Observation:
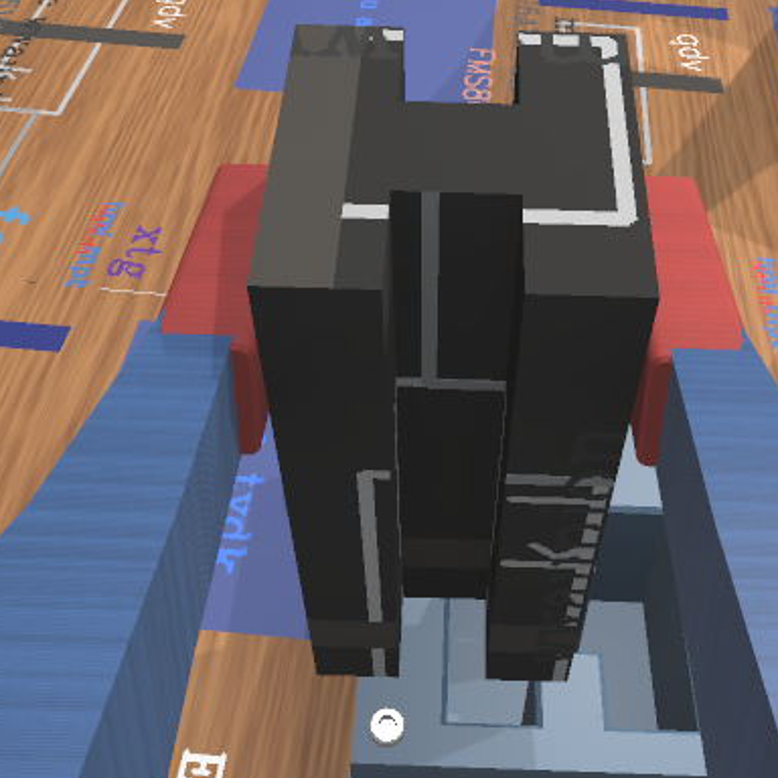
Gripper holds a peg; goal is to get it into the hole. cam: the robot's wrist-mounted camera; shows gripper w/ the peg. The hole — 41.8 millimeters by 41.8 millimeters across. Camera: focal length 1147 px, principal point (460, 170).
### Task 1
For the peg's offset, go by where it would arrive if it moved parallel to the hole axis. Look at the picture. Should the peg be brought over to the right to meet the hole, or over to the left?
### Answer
right
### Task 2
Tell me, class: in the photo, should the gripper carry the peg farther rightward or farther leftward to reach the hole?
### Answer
It should carry it farther rightward.
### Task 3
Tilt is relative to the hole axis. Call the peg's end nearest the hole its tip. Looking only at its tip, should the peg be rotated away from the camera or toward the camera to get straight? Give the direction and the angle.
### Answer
Toward the camera, 7°
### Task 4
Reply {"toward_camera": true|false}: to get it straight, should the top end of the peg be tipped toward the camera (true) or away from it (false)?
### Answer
{"toward_camera": false}
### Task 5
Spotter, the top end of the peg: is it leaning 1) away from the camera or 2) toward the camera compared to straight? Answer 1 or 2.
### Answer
2
